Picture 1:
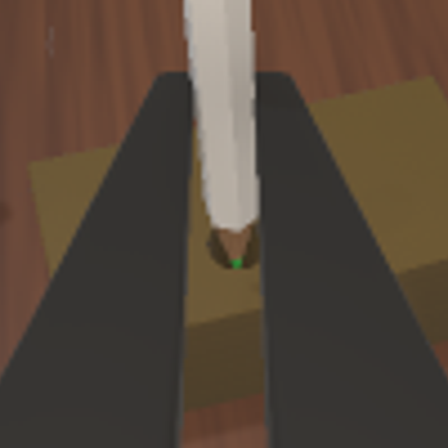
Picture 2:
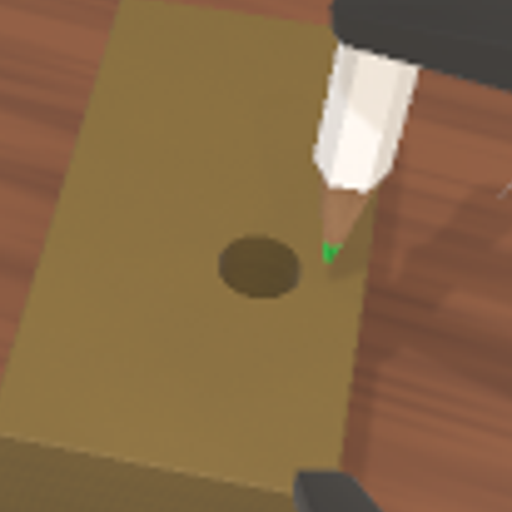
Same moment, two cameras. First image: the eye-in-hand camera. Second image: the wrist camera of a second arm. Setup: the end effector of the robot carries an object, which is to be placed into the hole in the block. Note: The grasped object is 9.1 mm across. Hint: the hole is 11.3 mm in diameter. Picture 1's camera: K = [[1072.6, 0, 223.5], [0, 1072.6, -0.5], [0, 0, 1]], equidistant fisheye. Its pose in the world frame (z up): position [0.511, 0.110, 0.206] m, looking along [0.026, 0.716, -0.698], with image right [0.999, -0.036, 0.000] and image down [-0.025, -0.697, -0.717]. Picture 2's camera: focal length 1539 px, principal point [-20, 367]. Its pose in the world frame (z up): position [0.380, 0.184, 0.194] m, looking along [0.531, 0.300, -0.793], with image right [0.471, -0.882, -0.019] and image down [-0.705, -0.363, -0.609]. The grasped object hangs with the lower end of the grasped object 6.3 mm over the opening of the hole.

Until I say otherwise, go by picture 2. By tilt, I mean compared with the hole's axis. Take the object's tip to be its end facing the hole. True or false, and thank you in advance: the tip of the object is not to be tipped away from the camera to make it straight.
True

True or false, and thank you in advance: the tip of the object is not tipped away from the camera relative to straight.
False

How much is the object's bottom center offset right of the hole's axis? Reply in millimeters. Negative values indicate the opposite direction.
+8.5

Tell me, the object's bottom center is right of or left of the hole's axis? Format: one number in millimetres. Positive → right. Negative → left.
+8.5

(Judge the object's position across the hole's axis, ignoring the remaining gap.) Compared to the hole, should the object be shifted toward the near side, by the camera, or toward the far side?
Toward the far side, 2.3 mm.

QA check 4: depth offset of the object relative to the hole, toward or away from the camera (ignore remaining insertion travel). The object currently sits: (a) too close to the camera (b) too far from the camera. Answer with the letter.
a
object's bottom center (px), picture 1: [237, 266]
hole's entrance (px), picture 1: [237, 244]
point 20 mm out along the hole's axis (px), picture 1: [238, 181]
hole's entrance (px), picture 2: [259, 266]
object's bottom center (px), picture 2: [327, 260]
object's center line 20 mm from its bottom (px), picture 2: [354, 155]
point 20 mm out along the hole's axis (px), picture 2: [279, 160]
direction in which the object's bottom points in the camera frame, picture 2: [0.03, 0.57, 0.82]
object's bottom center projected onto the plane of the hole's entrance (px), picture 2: [320, 292]
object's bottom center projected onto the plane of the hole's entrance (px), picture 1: [236, 284]

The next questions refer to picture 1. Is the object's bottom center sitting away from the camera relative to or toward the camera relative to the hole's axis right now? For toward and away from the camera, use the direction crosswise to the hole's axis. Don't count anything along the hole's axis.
toward
